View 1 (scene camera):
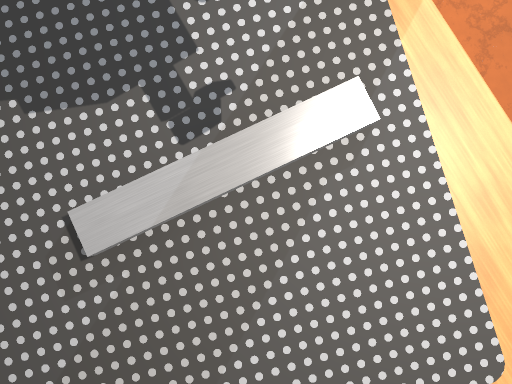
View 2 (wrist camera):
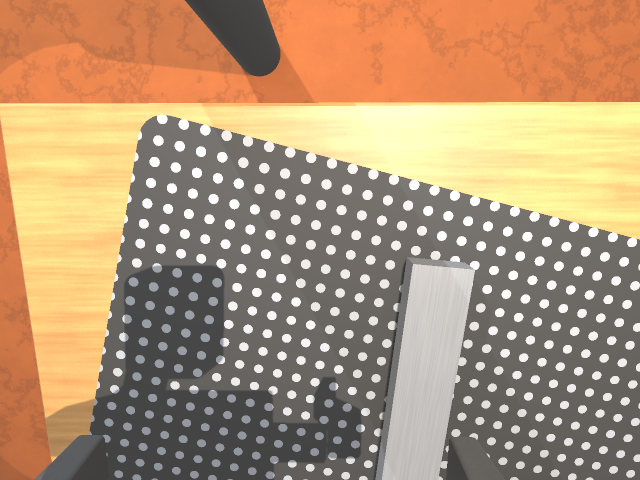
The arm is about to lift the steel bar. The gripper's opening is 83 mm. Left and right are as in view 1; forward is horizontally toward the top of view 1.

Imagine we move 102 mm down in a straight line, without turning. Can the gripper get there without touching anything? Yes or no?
Yes
